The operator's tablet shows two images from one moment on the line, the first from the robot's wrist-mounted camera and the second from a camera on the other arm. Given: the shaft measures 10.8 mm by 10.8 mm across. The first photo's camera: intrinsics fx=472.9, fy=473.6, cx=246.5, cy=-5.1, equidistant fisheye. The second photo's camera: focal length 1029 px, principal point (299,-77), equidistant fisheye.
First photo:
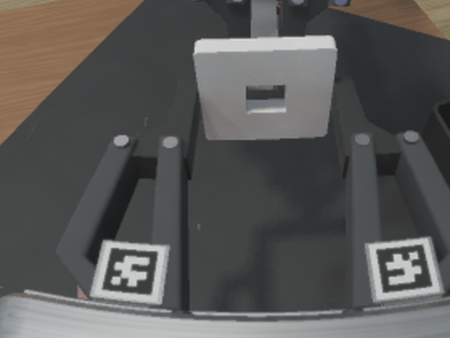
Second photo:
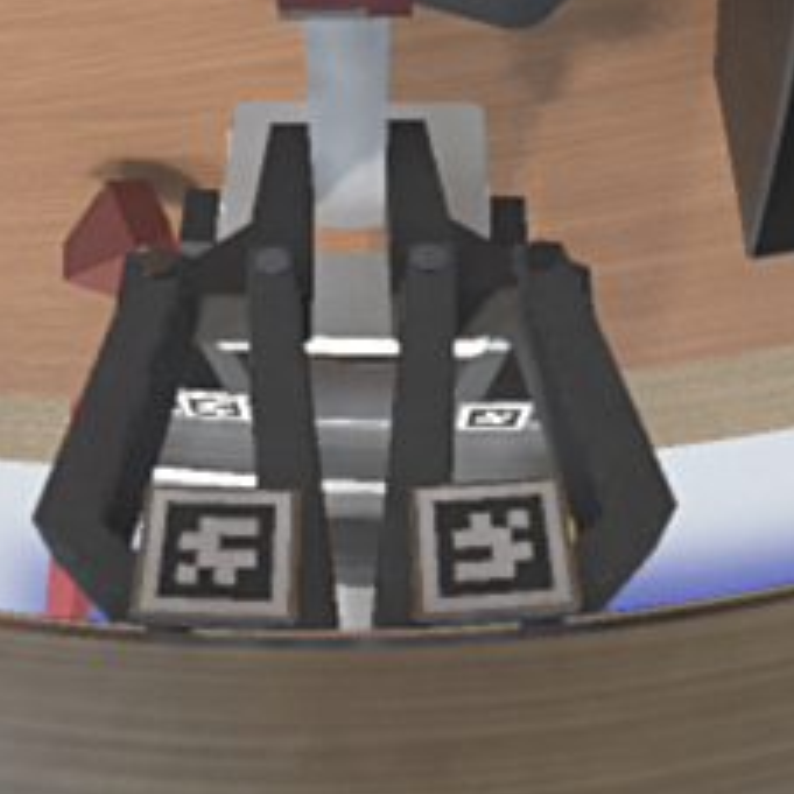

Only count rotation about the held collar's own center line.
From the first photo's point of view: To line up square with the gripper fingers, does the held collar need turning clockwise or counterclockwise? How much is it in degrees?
Counterclockwise, 0.1°
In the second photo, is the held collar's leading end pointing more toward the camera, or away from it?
Toward
